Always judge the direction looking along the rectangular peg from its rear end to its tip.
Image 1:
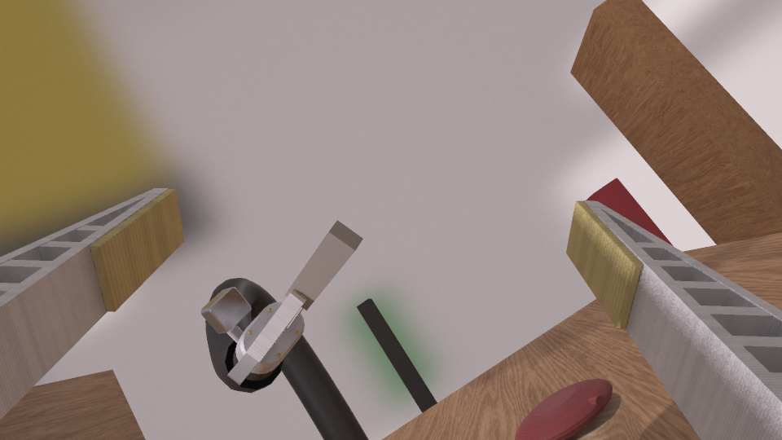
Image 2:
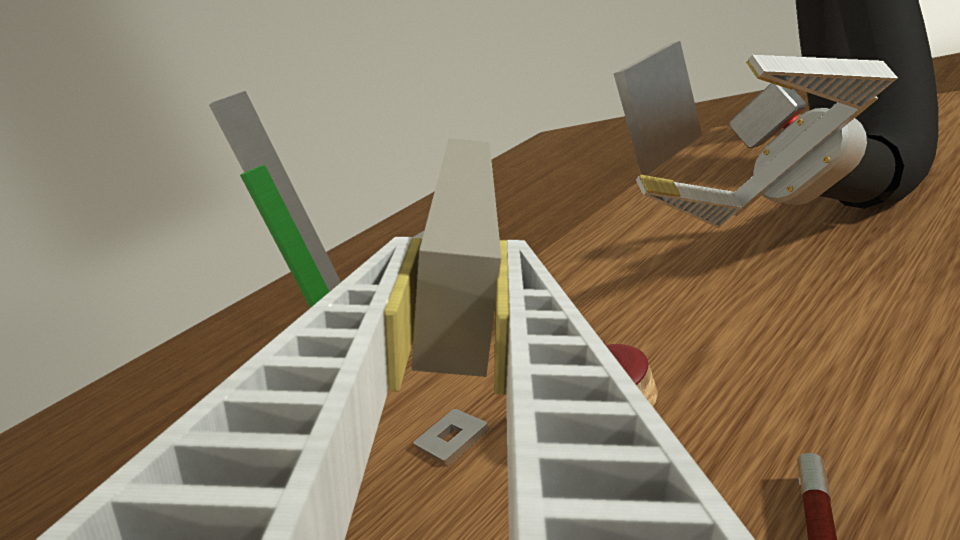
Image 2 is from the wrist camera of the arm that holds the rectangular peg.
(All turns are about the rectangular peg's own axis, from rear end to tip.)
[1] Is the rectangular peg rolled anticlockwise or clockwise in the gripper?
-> clockwise

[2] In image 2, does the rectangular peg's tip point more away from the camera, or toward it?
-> away
